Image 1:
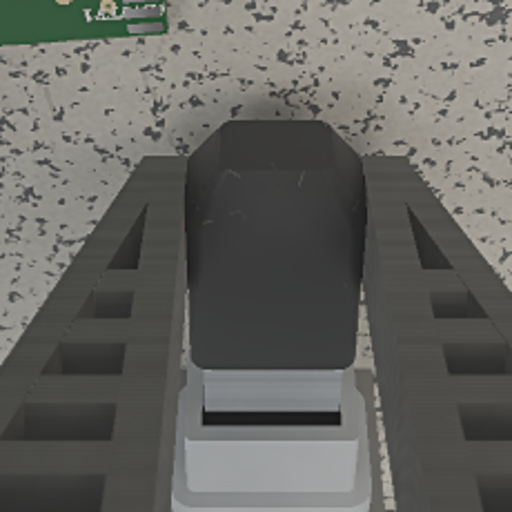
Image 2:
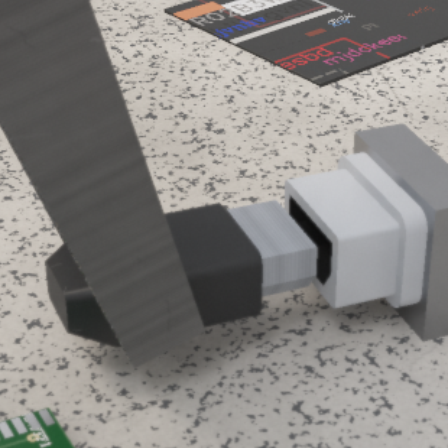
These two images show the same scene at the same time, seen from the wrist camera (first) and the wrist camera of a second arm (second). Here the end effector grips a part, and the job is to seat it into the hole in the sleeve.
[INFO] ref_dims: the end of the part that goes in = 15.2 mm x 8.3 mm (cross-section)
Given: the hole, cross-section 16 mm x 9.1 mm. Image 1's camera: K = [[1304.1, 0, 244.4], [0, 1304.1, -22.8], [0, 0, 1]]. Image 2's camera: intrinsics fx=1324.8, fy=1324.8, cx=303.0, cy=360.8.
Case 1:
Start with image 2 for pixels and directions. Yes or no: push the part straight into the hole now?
Yes. It's lined up and straight, so slide it straight in.
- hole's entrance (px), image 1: (271,392)
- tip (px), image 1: (271,380)
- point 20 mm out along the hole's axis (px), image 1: (273,279)
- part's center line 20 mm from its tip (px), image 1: (273,265)
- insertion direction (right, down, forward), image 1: [0.00, 0.80, 0.60]
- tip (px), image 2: (296,245)
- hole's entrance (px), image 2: (309,243)
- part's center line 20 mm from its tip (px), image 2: (173,271)
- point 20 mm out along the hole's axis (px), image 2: (187,269)
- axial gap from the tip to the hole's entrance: 2.2 mm
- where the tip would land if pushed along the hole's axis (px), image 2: (309,243)
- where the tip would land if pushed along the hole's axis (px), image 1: (271,392)
